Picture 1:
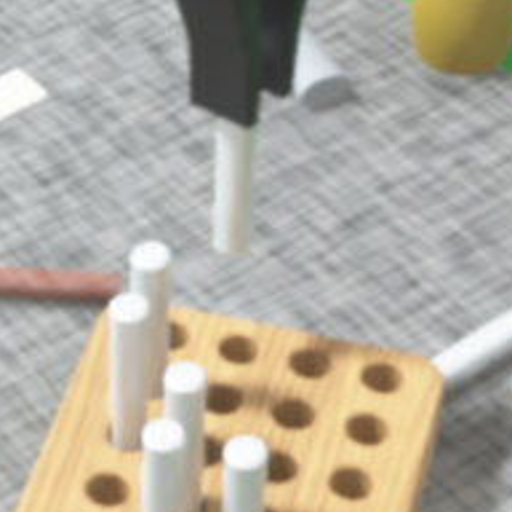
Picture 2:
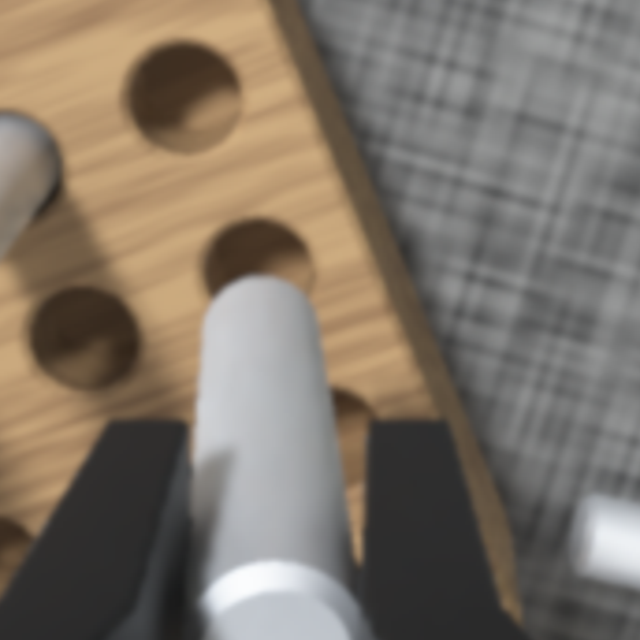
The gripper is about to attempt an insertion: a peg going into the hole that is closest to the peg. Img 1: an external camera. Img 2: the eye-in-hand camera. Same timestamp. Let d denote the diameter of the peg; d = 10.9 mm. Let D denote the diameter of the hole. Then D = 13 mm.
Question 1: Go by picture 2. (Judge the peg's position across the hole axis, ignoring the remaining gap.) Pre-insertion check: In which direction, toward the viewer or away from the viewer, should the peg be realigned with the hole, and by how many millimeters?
Away from the viewer, 7 mm
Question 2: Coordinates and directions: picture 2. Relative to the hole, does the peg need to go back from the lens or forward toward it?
Back from the lens, 7 mm.
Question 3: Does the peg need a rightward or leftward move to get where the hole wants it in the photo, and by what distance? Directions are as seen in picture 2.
Leftward, 1 mm
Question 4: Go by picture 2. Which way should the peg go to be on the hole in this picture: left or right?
left
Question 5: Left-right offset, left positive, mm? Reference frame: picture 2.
-1 mm
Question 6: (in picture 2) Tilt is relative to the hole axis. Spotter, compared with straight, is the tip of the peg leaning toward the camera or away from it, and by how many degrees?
Away from the camera, 5°
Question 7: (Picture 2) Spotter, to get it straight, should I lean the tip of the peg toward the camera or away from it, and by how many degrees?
Toward the camera, 5°
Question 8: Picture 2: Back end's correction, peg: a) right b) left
b
